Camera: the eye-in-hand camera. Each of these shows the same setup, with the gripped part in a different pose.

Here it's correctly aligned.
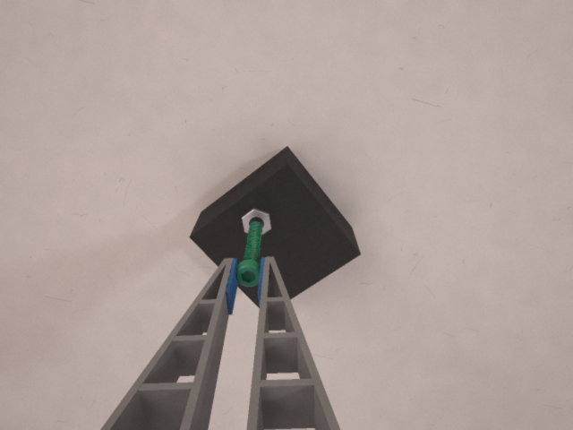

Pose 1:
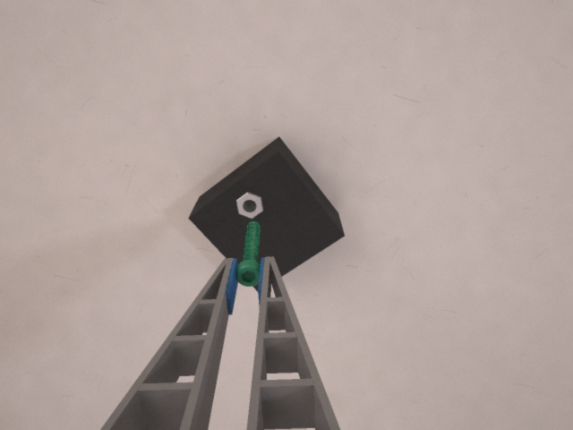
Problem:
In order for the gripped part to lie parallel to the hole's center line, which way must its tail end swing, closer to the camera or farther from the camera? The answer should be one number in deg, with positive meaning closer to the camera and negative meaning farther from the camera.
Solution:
0
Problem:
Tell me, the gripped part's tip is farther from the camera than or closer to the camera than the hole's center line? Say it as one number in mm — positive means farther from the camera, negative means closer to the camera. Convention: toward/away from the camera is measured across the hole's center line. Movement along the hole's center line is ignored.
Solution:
-0.8
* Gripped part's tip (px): [253, 226]
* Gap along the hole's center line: 23.6 mm

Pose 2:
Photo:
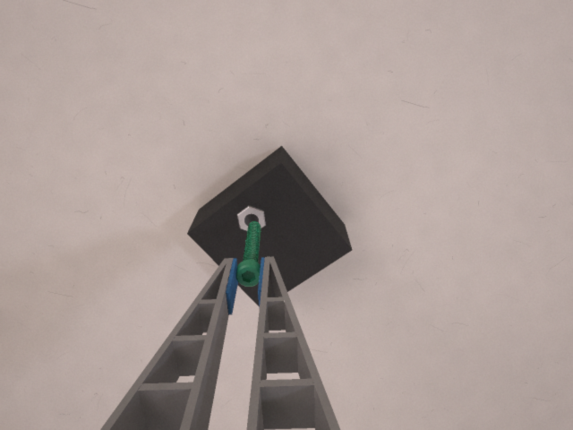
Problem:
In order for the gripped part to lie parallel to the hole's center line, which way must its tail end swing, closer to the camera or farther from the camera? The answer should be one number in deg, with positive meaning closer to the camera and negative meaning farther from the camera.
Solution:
0
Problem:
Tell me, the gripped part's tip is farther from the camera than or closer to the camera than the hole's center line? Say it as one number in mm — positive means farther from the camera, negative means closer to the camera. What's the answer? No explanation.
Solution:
-2.2
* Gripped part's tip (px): [254, 227]
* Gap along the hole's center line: 10.7 mm

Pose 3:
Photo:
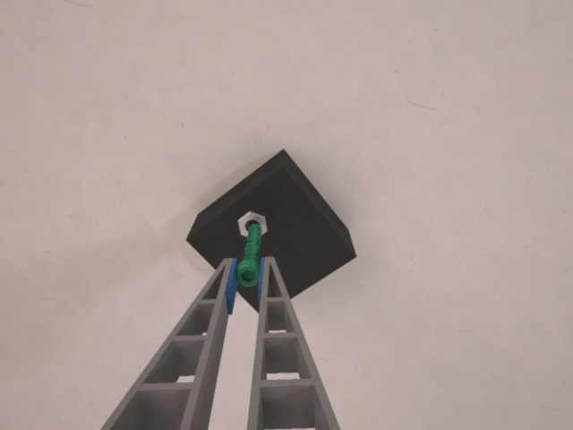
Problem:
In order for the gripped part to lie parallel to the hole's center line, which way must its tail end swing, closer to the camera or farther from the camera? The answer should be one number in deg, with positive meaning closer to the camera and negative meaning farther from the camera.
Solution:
-2
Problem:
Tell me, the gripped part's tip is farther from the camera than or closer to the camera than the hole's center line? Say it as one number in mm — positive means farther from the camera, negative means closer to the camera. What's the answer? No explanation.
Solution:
-0.4
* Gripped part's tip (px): [255, 229]
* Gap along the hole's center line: 3.3 mm
